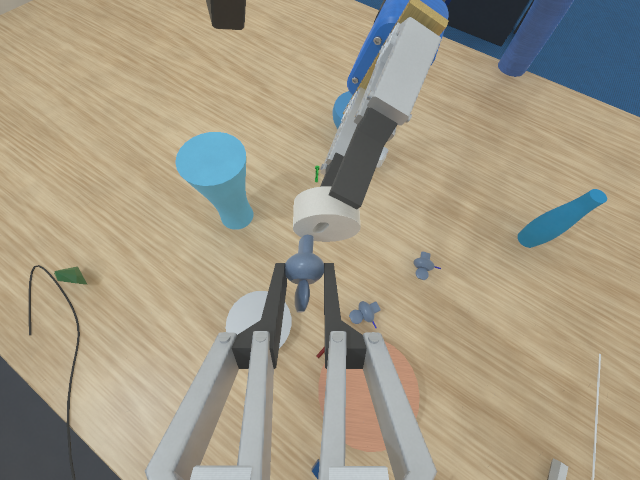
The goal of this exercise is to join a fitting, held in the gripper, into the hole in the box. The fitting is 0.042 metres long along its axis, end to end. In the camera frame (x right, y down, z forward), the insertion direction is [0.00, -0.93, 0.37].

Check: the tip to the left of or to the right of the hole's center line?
Left
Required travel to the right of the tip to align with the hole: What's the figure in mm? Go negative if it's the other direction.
8.0
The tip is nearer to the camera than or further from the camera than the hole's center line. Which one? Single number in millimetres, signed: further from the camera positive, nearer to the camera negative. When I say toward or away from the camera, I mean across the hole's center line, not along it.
14.9
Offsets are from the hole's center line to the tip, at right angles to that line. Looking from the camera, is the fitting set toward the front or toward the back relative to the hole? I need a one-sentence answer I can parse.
It is set toward the back.
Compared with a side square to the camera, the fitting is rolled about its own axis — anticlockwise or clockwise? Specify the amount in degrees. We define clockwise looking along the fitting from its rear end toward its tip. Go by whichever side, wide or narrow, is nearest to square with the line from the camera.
Clockwise, 17.6°
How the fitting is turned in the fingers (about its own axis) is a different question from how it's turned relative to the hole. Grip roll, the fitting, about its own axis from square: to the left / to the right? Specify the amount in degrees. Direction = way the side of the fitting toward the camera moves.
Right, 21.8°
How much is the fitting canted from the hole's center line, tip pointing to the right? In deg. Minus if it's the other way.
3.0
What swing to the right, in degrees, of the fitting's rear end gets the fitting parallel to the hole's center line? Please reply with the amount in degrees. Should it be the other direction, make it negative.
3.0
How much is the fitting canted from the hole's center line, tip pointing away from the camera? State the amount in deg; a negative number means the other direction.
-1.1
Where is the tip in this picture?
(306, 238)
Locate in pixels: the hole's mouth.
(320, 227)
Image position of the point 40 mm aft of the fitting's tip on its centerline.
(301, 307)
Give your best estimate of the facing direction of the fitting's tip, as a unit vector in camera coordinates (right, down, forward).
[0.05, -0.93, 0.36]
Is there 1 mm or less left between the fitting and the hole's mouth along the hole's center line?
Yes
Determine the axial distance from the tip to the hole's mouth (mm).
0.4 mm
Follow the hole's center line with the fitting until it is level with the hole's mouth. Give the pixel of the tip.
(306, 237)
